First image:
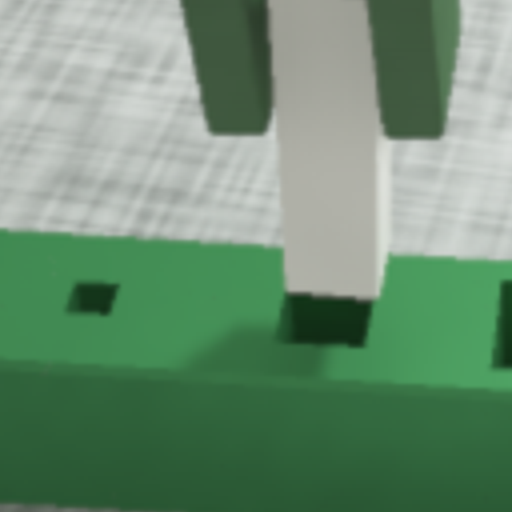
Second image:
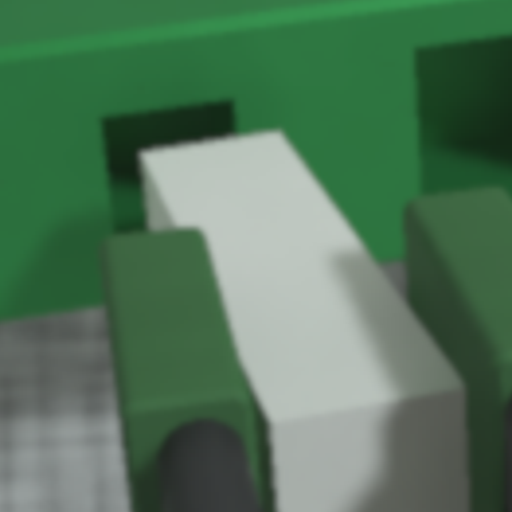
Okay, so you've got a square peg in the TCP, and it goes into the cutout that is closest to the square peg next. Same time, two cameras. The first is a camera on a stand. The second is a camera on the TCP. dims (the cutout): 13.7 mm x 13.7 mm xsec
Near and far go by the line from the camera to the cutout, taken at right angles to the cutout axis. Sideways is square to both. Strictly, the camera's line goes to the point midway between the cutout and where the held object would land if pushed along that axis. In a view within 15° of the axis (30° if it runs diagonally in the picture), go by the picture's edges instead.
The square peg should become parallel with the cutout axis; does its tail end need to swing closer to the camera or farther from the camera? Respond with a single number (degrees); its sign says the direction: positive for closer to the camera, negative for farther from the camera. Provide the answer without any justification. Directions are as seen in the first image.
0
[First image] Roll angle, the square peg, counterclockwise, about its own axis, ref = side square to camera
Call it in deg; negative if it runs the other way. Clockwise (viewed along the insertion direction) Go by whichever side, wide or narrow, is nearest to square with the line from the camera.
-10
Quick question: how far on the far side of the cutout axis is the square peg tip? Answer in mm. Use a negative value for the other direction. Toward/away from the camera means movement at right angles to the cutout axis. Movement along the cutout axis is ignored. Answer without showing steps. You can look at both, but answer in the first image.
-1
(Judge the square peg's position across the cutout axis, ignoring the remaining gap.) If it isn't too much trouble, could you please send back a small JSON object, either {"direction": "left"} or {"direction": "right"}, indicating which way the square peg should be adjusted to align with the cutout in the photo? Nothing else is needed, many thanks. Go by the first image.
{"direction": "left"}
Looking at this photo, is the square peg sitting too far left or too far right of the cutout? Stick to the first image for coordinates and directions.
It's sitting too far right.
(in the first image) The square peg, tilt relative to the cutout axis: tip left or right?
Left
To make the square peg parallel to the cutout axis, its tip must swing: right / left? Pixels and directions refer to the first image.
Right
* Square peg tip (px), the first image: [339, 263]
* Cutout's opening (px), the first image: [326, 312]
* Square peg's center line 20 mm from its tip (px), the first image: [335, 158]
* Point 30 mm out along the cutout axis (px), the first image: [311, 160]
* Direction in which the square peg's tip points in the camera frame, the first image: [-0.09, 0.70, 0.71]
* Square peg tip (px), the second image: [216, 207]
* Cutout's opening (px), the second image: [173, 170]
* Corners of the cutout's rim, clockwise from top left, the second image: [99, 117], [234, 98], [245, 221], [114, 241]
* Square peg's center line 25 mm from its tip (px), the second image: [278, 319]
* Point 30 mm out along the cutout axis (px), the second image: [225, 298]
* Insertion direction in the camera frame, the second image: [-0.16, -0.32, 0.93]
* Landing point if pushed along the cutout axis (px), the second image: [199, 167]
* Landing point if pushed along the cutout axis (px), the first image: [343, 314]
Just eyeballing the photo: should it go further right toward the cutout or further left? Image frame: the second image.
It should go further left.
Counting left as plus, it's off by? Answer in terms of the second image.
-3 mm
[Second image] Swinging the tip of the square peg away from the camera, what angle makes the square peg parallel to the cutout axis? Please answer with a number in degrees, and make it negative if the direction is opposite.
0
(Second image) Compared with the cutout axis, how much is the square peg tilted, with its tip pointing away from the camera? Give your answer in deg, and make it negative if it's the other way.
0
